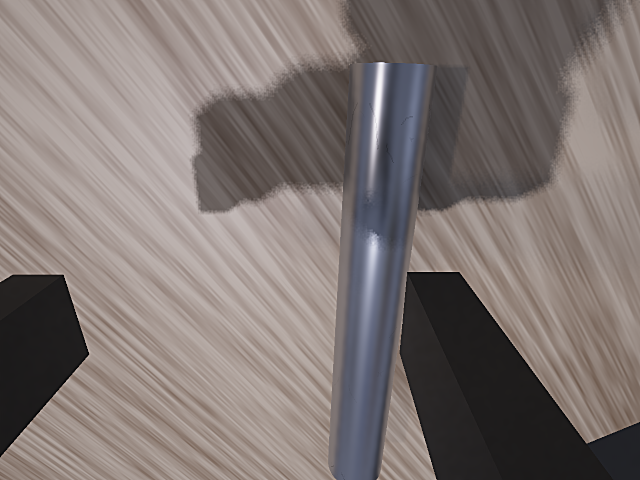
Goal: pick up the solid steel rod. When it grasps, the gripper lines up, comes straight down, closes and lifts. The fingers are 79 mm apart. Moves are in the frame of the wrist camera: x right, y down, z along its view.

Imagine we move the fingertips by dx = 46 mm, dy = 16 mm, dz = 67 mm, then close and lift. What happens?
It slips out of the fingers as they lift.
